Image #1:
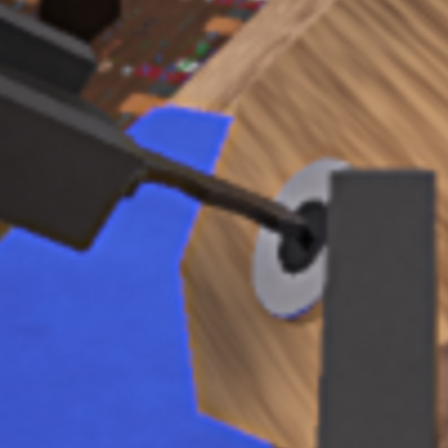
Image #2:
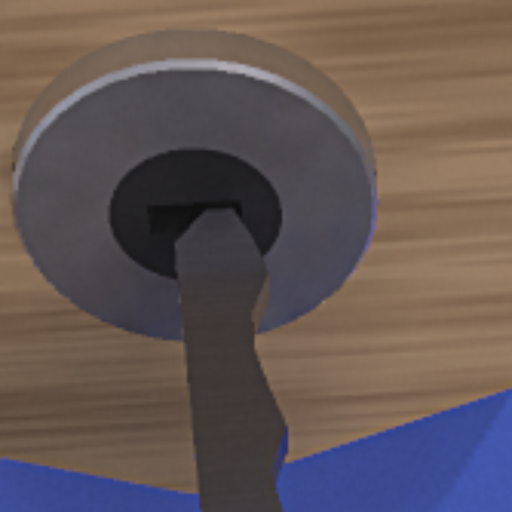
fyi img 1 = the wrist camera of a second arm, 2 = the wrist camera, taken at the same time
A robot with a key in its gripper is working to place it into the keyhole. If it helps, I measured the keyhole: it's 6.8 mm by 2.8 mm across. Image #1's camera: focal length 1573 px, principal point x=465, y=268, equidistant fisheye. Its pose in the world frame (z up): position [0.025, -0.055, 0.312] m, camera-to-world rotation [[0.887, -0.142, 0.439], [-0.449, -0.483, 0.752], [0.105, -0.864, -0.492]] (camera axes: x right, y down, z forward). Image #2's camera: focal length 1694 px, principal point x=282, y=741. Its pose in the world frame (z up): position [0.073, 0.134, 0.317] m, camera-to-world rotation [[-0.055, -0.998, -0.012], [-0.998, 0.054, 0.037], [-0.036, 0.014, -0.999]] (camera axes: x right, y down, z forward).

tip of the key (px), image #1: x=300, y=228
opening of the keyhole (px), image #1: x=303, y=236
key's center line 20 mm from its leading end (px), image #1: x=199, y=187
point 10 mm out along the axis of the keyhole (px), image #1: x=253, y=214
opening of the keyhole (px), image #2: x=195, y=217
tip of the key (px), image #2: x=219, y=224
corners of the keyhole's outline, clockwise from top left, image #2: x=146, y=205, x=240, y=199, x=243, y=229, x=151, y=235
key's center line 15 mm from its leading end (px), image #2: x=237, y=383
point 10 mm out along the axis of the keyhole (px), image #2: x=196, y=319
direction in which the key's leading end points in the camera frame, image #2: [-0.10, -0.86, 0.50]
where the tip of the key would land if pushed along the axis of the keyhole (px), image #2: x=218, y=199
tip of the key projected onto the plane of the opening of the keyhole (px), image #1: x=313, y=233
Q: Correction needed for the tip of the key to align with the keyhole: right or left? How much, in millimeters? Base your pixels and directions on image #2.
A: 1.7 mm left
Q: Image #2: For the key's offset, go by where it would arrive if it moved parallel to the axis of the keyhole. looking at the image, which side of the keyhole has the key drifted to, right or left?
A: right
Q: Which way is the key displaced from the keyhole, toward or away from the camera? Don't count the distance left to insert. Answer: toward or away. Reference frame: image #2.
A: toward
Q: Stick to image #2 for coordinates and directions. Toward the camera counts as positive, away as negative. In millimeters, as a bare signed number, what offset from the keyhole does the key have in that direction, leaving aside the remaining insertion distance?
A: 1.7
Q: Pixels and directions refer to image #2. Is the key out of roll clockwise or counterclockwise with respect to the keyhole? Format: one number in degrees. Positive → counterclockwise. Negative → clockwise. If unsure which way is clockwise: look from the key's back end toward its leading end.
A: -3
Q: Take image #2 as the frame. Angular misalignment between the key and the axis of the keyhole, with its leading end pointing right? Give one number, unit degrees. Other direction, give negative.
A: -4
